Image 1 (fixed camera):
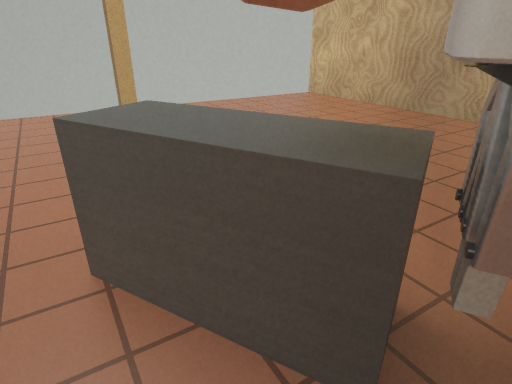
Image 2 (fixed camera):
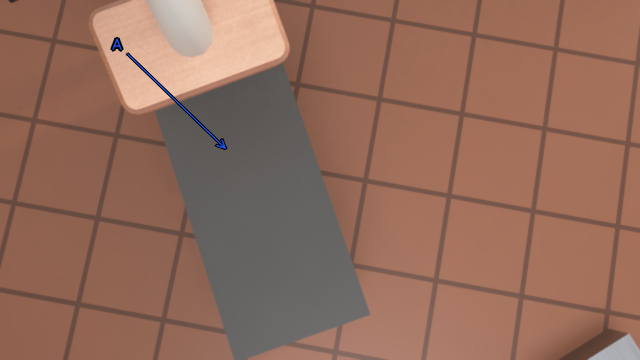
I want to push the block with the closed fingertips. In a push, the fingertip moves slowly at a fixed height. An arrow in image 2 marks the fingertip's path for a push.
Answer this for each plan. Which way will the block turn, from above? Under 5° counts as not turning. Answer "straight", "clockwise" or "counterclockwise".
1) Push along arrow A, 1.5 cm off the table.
clockwise
